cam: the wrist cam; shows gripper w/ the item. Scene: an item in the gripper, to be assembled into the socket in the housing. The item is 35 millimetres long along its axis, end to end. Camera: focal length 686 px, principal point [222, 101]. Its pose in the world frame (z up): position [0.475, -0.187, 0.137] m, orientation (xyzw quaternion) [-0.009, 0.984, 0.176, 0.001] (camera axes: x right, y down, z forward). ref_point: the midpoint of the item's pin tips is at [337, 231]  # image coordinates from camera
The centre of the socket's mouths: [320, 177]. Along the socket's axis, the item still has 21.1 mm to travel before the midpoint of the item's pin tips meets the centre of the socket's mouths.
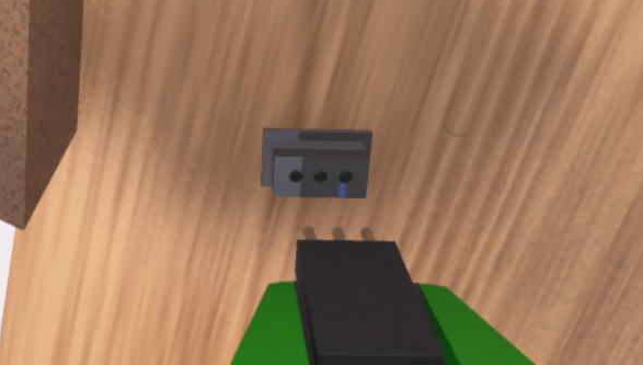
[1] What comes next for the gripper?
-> It's lined up and straight, so slide it straight in.

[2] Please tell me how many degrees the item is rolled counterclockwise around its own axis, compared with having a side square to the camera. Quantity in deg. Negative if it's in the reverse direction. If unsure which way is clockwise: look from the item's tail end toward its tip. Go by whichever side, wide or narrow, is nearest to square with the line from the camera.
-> -18

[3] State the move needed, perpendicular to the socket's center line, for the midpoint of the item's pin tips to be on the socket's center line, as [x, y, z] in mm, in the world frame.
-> [0.2, 0.0, 0.0]

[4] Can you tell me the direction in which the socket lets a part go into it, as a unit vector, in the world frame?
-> [0.00, 0.00, -1.00]

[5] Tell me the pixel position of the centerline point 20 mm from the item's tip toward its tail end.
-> [357, 302]

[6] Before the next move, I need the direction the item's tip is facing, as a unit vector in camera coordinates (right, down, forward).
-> [0.00, -0.35, 0.94]

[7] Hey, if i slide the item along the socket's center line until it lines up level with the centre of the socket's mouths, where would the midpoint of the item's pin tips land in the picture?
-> [321, 177]

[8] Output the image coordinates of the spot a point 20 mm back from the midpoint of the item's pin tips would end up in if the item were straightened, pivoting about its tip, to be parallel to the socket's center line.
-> [357, 301]

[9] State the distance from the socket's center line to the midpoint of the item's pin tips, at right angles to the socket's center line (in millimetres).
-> 0.2
